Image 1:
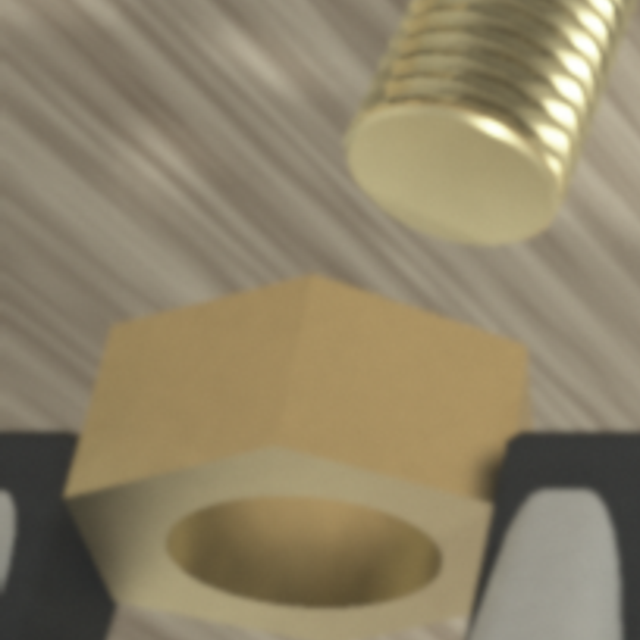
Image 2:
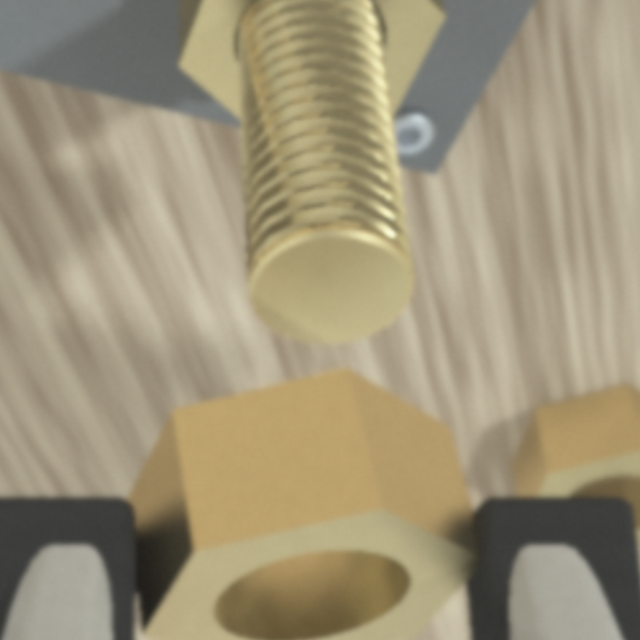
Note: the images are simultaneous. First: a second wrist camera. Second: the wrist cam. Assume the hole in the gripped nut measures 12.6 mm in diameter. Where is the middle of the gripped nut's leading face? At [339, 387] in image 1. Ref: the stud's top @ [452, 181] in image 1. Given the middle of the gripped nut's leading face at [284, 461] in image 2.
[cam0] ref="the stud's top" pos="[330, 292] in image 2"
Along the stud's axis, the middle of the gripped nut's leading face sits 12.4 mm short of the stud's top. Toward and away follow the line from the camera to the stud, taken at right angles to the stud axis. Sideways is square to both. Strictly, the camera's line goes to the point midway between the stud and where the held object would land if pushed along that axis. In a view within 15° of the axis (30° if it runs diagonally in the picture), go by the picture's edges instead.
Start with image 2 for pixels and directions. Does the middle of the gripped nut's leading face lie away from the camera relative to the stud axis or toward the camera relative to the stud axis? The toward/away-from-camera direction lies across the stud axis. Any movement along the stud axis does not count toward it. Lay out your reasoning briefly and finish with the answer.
Image 2: leading end at [284, 461], stud at [330, 292]
Image 1: leading end at [339, 387], stud at [452, 181]
Let g be the gap along the axis, d the offset away from image 2's camera, and s the offset to the right in image 2
s ≈ -3.9 mm
In image 2 it looks 10.9 mm out along the axis: 0.72 g + 0.69 d + 0.02 s = 10.9
In image 1 it looks -1.2 mm across the axis (right is positive): 0.64 d + 0.77 s = -1.2
Solving: g = 12.5 mm, d = 2.8 mm
Answer: away
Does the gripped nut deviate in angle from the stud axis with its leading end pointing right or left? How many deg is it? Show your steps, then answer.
Leading end at [284, 461]
10 mm back along its center line: [311, 595]
If it were straight, that would be at [291, 588]
The difference has a component of 19.8 px right
At about 16.0 px/mm, that's 19.8 / 16.0 = 1.2 mm
Its back end leans asin(1.2 / 10) = 7° that way, so its leading end points left
Answer: left, 7 degrees
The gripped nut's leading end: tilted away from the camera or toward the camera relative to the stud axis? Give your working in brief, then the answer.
If it were straight, the gripped nut would be seen about 53° from end-on
It's seen about 60° from end-on
Its back end leans 60 - 53 = 7° away from the camera, so its leading end points toward the camera
Answer: toward
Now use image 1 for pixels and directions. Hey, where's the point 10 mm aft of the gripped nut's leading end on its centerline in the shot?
[308, 551]
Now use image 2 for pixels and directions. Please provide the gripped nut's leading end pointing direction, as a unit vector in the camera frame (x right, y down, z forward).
[-0.13, -0.83, 0.55]
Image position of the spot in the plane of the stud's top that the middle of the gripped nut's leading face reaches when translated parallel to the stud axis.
[277, 324]
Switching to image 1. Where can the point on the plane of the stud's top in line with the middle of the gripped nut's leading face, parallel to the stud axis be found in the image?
[412, 220]
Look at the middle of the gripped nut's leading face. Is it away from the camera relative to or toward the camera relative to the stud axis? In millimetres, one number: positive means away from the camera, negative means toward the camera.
4.7
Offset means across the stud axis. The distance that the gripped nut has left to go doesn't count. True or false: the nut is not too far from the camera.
False
